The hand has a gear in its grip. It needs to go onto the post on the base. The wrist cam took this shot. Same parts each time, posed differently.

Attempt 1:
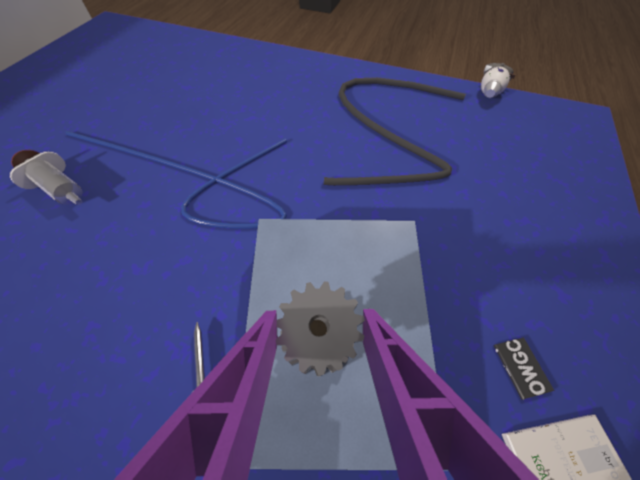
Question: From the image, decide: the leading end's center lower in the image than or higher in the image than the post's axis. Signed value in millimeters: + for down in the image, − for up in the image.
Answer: -0.3
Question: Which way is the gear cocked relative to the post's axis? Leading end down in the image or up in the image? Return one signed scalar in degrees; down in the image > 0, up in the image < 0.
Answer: -4
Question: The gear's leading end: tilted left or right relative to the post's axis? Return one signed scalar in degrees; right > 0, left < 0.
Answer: +4
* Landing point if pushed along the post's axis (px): (320, 328)
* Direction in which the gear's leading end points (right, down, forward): [0.05, 0.35, 0.93]
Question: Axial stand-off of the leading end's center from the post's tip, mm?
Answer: Hard to tell when looking along the axis: about 0 to 9 mm. A side view would help.

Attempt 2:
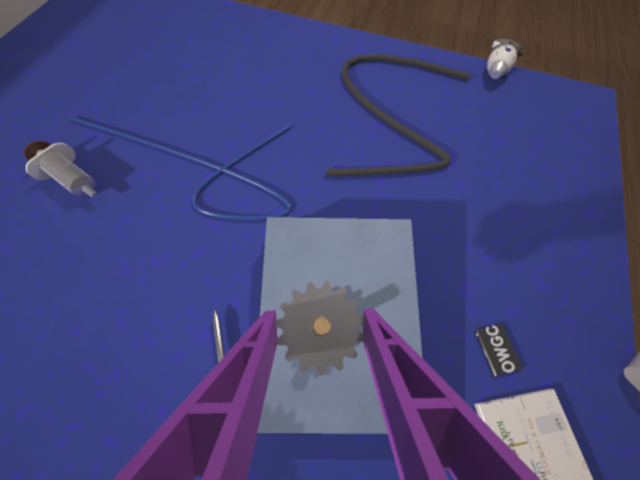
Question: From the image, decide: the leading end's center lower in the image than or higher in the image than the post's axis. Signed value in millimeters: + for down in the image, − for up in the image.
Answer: +1.7
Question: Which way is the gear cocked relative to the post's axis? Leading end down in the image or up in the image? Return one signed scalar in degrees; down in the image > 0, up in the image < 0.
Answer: +4
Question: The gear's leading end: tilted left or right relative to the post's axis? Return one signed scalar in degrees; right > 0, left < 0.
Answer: +1
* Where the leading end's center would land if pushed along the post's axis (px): (320, 329)
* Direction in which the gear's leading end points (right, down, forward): [0.00, 0.35, 0.94]
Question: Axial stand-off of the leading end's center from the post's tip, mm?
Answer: Hard to tell when looking along the axis: about 17 to 34 mm. A side view would help.

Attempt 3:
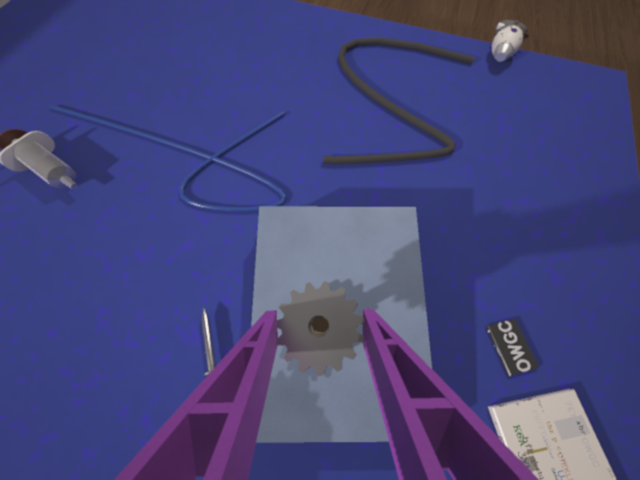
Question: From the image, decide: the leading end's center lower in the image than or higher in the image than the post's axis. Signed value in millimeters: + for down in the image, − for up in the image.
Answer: +2.3
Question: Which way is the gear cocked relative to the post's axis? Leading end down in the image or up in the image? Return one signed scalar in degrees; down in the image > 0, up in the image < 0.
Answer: 0
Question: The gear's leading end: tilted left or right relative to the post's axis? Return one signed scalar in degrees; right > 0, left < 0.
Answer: +7
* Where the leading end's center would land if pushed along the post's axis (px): (320, 327)
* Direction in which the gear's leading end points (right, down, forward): [0.10, 0.29, 0.95]
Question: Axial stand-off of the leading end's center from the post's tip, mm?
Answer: Hard to tell when looking along the axis: about 0 to 16 mm. A side view would help.
